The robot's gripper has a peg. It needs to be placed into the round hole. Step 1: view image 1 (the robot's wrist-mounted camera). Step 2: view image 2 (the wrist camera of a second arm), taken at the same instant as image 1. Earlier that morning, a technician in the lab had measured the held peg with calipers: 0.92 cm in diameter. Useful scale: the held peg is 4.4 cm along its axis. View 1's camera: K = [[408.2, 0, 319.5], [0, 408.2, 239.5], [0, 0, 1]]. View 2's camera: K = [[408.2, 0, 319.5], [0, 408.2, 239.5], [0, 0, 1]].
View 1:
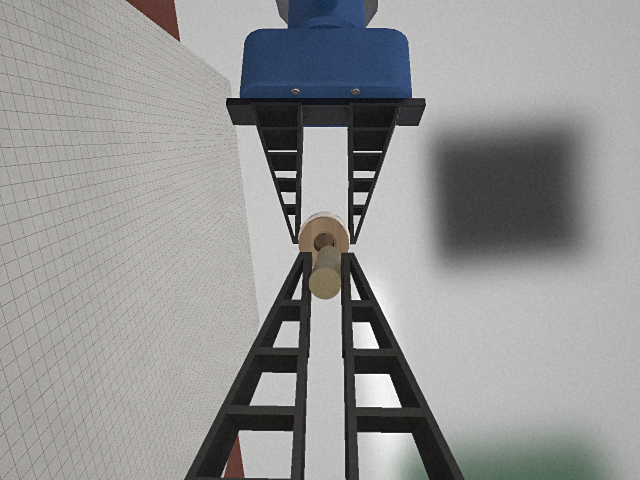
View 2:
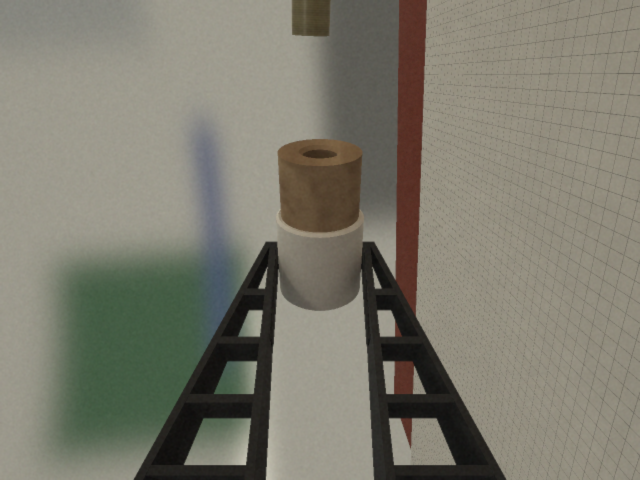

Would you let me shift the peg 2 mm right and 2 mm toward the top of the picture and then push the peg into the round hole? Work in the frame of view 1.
Not yet. That move goes the wrong way. Shift the peg 2 mm left and 2 mm toward the top of the picture. Then guide it straight in.
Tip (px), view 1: (329, 257)
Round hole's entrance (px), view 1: (323, 243)
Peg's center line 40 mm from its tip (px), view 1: (325, 280)
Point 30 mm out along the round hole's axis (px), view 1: (323, 252)
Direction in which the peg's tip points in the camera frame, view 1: [0.05, -0.13, 0.99]
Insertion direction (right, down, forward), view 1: [0.02, -0.11, 0.99]
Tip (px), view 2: (310, 35)
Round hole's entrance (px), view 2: (319, 151)
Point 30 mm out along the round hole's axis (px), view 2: (319, 28)
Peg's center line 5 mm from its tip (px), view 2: (311, 11)
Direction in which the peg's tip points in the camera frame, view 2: [-0.03, 0.87, 0.49]
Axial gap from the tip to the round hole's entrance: 28 mm
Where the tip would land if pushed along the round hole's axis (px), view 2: (311, 149)
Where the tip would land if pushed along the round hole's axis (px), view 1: (328, 248)
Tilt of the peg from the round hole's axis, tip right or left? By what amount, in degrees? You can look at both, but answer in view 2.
Left, 2°
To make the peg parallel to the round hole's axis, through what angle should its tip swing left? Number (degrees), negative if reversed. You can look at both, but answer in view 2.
-2
